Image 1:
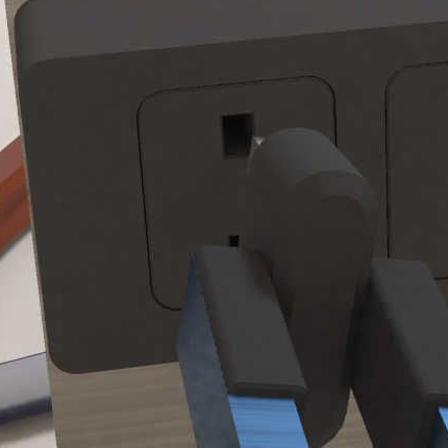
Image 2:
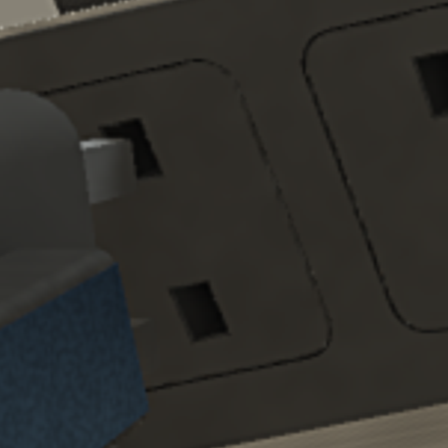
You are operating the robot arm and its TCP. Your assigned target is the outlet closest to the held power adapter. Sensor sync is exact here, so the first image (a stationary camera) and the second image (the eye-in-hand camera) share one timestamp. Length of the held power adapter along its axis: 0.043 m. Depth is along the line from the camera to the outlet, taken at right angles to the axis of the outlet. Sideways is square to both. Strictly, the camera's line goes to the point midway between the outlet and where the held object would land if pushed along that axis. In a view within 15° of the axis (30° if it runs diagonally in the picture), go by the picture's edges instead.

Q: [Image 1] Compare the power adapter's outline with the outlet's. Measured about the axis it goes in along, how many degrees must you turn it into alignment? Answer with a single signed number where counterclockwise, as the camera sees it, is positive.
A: +12 degrees
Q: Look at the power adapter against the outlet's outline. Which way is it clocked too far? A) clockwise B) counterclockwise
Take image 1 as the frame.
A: A
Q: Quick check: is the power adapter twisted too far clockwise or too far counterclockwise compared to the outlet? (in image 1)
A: clockwise
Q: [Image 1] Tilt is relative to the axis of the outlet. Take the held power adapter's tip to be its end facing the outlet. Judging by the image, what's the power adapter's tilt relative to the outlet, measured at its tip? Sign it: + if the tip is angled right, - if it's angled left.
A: -6°
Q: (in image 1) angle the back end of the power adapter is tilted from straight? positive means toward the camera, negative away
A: +5°
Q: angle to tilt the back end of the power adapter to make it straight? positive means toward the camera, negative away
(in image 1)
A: -5°
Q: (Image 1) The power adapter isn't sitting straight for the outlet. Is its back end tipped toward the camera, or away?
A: Toward
